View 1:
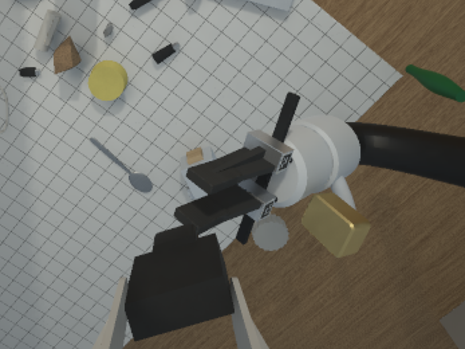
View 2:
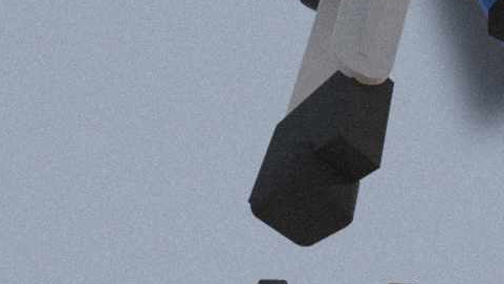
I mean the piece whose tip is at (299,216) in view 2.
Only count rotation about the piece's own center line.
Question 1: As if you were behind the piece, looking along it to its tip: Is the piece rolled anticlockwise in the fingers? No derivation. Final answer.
yes
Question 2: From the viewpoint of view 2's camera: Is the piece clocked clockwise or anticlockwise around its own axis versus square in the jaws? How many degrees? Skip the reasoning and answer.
17 deg clockwise
